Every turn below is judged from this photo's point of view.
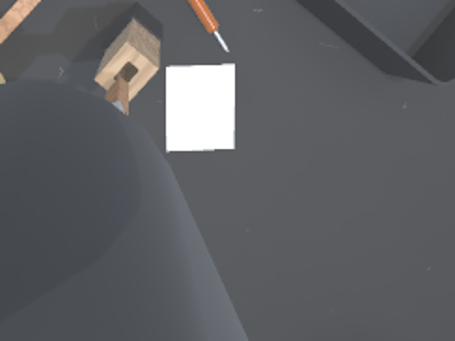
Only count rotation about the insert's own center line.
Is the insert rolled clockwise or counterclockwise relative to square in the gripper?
counterclockwise
